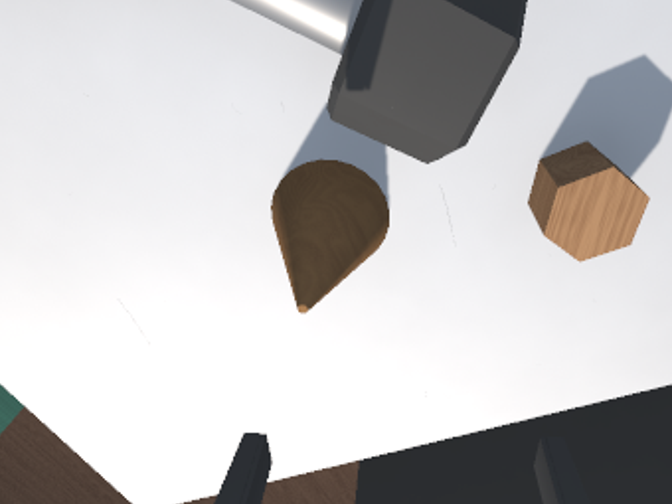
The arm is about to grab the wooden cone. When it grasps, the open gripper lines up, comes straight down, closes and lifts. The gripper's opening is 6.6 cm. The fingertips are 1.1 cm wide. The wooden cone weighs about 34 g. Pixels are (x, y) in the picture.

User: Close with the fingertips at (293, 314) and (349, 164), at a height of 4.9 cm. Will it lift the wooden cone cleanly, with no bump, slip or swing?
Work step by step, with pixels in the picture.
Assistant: Way in: clear.
The fingers overlap it by 2.2 cm from their tips.
Width at the pads: 1.8 cm
Once gripped, the pads press on it about 20° from head-on.
Weight: about 34 g
Center of mass: (324, 236), 0.1 cm horizontally from the middle of where it's gripped
The pads can hold that.
Answer: Yes.
